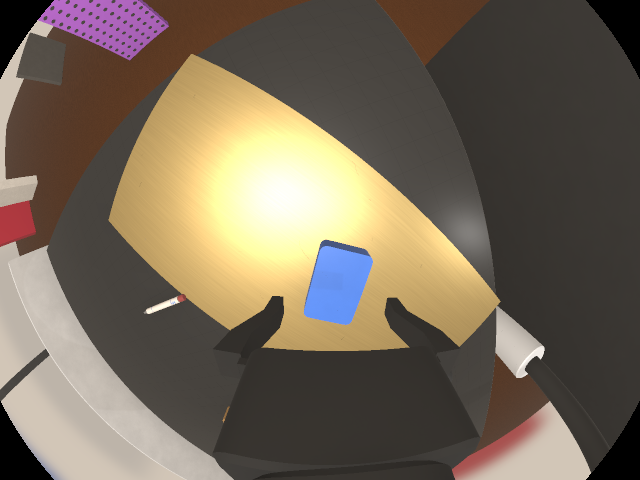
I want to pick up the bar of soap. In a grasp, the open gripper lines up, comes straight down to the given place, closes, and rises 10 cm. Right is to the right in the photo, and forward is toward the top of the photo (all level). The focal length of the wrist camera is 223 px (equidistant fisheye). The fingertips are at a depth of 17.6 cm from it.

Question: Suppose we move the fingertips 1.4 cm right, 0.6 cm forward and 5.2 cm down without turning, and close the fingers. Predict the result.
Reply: It's held firmly, and lifts cleanly.

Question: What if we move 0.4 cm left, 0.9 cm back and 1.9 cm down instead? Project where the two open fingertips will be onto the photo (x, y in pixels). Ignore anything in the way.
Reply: (283, 303) and (375, 304)

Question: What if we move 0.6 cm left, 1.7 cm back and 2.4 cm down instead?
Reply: (282, 307) and (371, 309)

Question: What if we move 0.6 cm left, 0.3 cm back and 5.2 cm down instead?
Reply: (286, 281) and (367, 283)

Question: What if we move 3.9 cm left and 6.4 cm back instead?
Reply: (250, 356) and (336, 361)
